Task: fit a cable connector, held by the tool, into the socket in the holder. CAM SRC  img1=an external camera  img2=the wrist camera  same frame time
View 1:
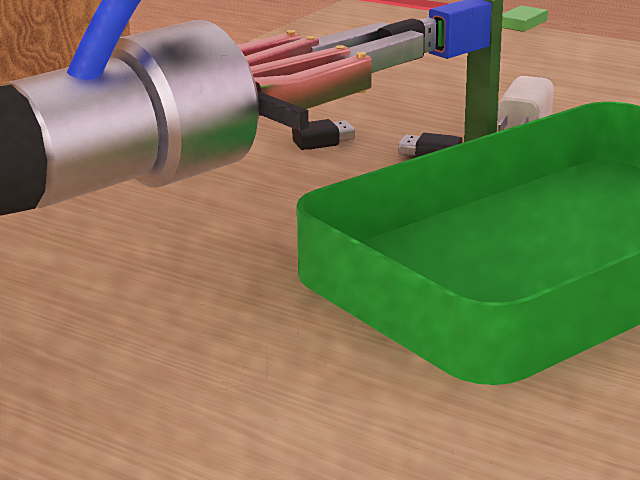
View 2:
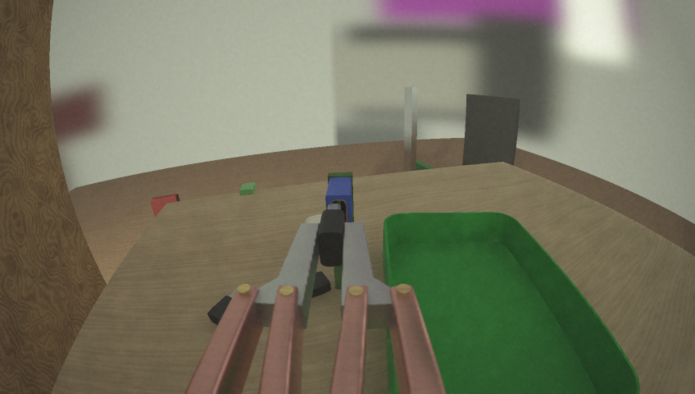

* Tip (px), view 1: (431, 33)
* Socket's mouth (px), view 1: (438, 33)
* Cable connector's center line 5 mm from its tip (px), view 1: (424, 35)
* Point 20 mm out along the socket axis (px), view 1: (412, 41)
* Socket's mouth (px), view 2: (339, 214)
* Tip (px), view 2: (334, 217)
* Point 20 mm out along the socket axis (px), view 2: (337, 231)
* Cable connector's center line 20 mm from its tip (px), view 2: (332, 234)
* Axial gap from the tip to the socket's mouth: 3.3 mm
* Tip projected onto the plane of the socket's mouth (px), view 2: (335, 214)
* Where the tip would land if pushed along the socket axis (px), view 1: (435, 32)
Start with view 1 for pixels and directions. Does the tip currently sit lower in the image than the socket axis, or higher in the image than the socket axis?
Higher
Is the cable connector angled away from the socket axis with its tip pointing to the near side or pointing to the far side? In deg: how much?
0°
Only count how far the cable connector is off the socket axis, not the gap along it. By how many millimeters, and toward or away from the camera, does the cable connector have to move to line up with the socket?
2.1 mm toward the camera.
